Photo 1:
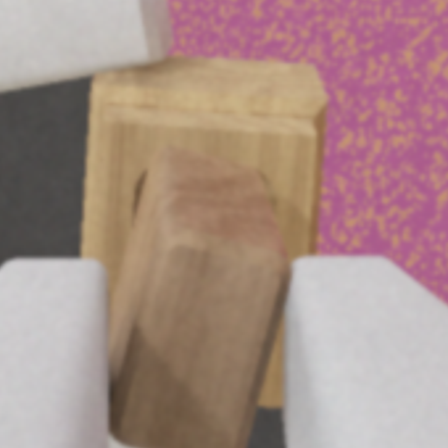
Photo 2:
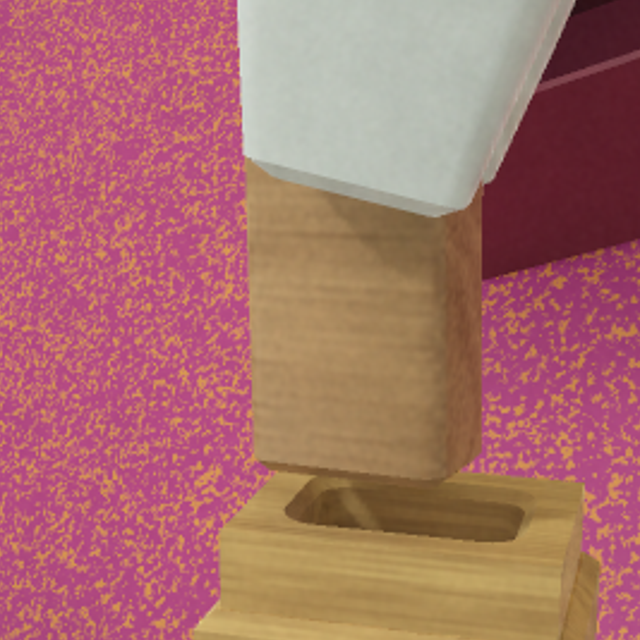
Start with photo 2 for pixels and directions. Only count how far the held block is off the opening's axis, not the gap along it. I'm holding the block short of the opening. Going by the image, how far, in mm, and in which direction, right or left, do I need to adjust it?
3.4 mm, right

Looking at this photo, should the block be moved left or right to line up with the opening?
It should be moved right.

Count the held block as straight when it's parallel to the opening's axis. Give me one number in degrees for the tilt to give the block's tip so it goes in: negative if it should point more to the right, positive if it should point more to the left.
+2°

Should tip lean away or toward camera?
away

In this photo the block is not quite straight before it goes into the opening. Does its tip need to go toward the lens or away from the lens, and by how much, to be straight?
Away from the lens, 2°

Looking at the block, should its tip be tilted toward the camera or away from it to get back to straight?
away

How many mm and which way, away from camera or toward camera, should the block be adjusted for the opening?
0.7 mm away from the camera.
